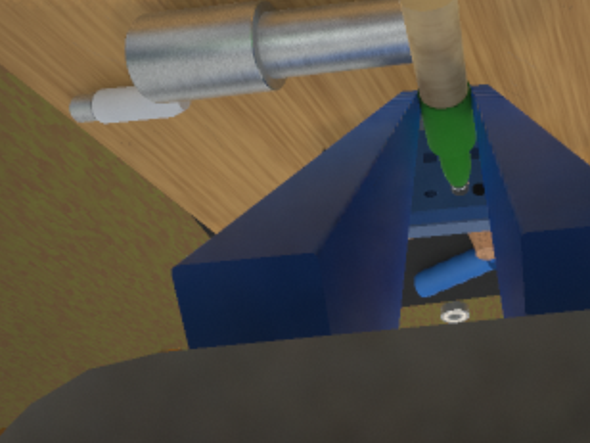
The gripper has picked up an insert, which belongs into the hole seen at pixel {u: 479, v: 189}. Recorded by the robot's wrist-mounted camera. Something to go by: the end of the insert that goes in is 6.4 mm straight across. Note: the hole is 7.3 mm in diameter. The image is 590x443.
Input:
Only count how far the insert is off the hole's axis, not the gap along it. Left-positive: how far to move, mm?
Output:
-8 mm
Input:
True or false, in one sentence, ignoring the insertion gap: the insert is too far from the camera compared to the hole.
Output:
False, it is not too far from the camera.
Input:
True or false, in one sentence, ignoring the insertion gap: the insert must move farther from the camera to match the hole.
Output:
True, it must move farther from the camera.
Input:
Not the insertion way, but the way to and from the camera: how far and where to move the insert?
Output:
29 mm farther from the camera
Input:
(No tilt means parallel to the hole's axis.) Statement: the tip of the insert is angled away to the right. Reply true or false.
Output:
true
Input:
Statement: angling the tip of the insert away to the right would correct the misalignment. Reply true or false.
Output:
false
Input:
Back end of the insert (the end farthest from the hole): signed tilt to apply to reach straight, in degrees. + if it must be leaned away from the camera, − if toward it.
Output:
3°
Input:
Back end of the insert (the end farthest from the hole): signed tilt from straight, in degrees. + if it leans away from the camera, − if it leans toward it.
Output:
-3°
